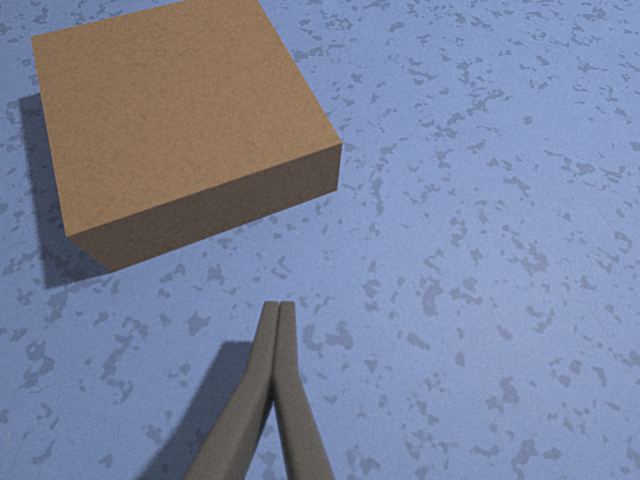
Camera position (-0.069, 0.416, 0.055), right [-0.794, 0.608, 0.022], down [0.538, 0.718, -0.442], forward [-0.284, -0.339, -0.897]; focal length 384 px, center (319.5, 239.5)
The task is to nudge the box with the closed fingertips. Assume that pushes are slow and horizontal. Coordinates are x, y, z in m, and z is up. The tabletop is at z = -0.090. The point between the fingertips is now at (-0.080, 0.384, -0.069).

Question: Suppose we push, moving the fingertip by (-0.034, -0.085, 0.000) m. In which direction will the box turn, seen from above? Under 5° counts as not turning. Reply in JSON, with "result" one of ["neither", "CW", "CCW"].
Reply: {"result": "CCW"}

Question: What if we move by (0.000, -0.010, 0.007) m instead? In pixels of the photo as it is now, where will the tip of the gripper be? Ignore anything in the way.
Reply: (261, 287)
